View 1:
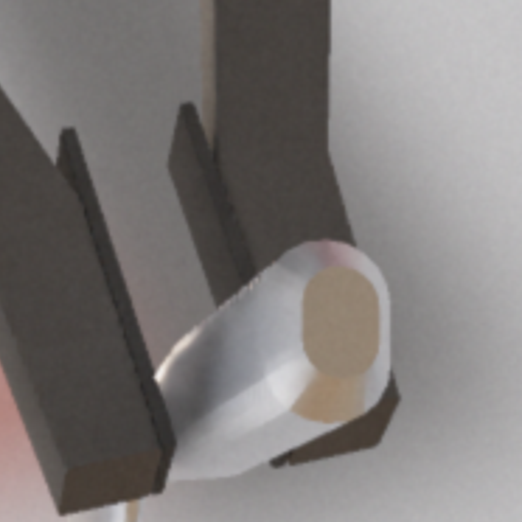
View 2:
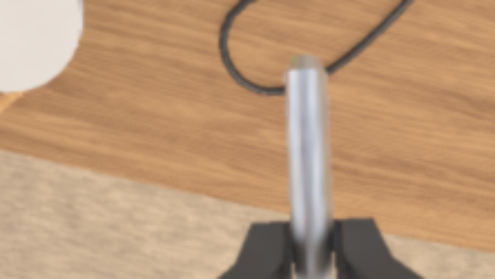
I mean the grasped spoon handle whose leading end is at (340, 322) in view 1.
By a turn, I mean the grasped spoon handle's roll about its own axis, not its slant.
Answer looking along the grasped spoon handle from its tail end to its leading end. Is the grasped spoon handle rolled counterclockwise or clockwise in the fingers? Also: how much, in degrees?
15° counterclockwise
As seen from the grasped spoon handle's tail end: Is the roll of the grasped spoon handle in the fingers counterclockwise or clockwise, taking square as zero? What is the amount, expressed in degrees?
15° counterclockwise
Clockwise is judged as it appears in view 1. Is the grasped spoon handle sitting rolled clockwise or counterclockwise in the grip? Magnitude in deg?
15° clockwise
